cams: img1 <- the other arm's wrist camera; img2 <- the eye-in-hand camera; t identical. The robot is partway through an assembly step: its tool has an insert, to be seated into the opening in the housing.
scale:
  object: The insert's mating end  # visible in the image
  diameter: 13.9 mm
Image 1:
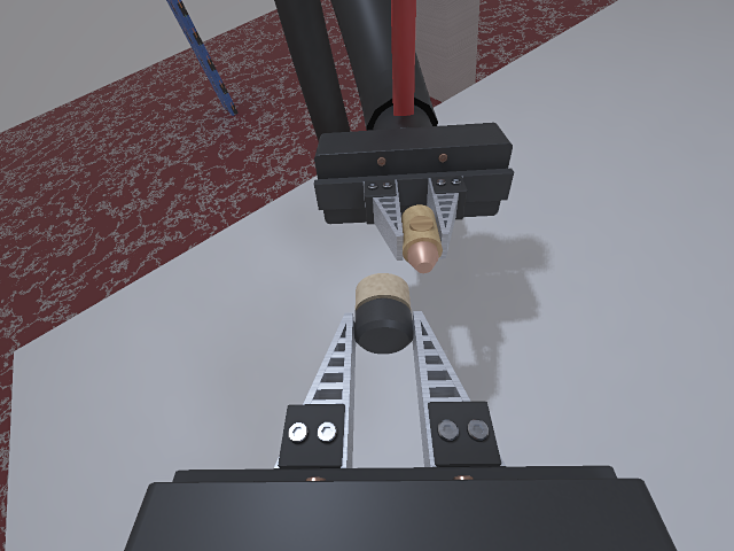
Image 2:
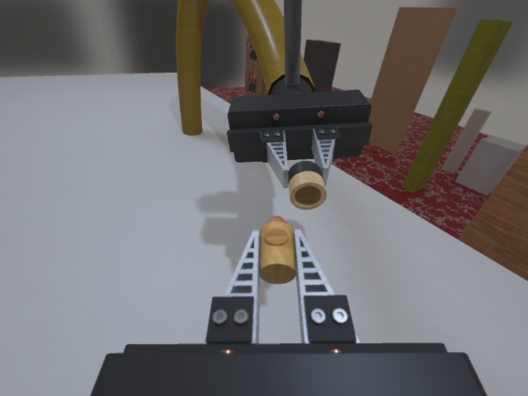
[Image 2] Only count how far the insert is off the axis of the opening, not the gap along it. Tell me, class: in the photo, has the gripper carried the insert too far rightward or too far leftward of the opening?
It has carried it too far leftward.
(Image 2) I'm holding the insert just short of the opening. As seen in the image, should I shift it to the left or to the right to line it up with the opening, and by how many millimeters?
To the right, 19.4 mm
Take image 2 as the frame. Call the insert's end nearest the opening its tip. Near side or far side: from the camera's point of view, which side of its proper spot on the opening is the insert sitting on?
Far side
